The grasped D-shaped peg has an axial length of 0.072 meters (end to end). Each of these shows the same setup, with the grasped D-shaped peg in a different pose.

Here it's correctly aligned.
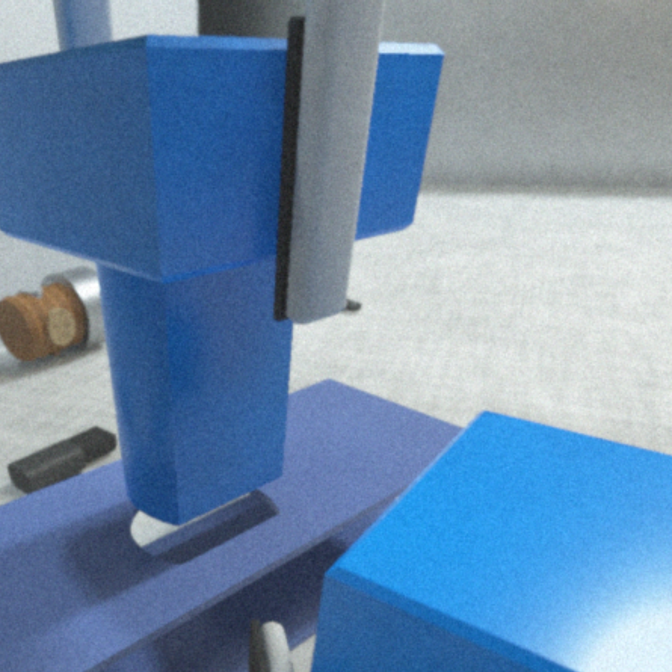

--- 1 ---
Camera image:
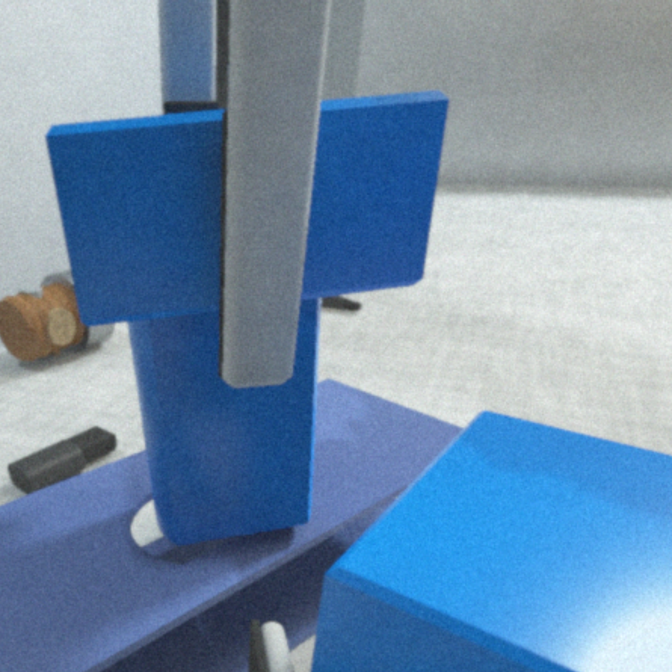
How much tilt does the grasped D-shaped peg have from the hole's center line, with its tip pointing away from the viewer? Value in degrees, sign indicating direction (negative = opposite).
-3
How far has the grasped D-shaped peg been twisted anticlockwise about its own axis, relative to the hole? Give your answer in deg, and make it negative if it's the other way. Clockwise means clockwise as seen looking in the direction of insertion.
-28
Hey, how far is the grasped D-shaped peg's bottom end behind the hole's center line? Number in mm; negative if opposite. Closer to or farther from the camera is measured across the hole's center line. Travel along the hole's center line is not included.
-1.6
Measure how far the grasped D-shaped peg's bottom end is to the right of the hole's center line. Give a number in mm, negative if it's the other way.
6.4
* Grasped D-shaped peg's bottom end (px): x=232, y=513
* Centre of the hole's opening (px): x=205, y=517

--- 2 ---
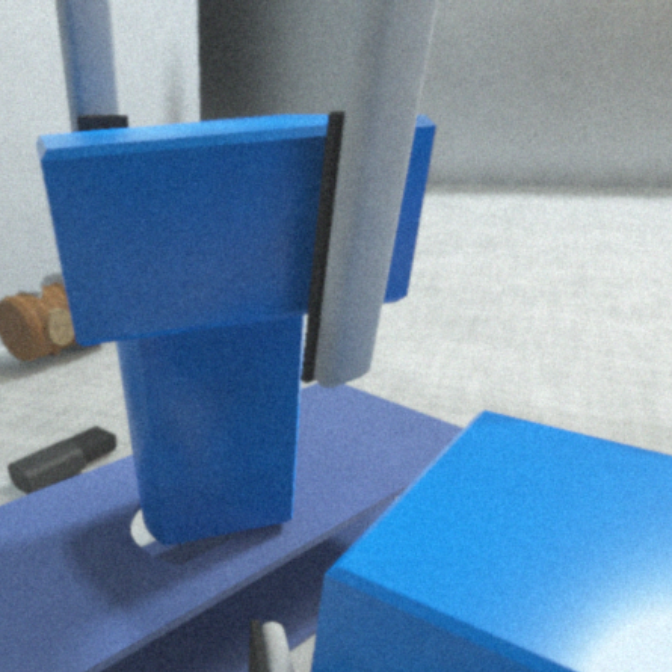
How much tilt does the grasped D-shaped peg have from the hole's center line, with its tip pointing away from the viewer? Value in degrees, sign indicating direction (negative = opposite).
1
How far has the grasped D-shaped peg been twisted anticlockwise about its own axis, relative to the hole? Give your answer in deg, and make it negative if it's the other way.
-24
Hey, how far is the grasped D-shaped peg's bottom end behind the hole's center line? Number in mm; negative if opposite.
0.8
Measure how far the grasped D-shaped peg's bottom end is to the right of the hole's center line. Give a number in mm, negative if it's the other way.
2.8
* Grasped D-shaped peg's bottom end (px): x=217, y=511
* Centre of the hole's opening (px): x=205, y=517
